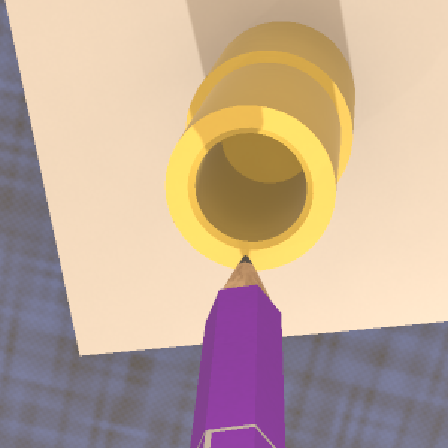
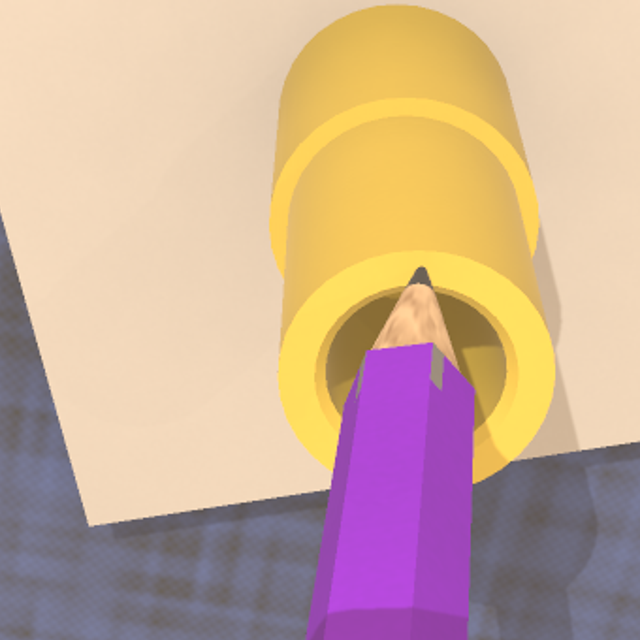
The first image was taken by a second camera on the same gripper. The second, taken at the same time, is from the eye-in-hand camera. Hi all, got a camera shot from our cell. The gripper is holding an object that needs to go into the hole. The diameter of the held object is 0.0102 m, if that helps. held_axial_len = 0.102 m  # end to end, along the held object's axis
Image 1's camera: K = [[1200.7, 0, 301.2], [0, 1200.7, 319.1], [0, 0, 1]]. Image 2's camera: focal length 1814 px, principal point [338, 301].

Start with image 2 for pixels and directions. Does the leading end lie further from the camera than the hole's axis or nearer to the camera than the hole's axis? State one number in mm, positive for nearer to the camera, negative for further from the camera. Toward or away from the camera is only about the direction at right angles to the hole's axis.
10.6

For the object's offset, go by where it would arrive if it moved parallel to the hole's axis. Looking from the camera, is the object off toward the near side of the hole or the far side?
Near side

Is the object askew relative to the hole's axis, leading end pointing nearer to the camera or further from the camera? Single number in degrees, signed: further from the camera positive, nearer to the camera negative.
1

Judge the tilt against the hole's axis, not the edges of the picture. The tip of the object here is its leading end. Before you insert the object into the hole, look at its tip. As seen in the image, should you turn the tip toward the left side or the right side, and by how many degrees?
The left side, 5 degrees
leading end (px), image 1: [245, 258]
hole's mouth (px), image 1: [250, 190]
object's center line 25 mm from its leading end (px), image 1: [243, 322]
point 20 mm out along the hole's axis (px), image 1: [236, 231]
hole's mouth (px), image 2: [416, 377]
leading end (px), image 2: [421, 271]
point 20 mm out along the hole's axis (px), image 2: [426, 493]
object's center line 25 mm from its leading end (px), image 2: [408, 407]
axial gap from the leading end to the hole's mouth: 0.2 mm
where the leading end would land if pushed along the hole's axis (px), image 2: [421, 270]
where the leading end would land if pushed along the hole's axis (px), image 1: [246, 258]

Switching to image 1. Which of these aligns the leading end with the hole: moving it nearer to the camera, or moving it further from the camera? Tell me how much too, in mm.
nearer, 10.4 mm

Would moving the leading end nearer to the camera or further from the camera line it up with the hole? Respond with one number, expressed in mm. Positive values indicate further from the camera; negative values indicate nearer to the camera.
-10.4
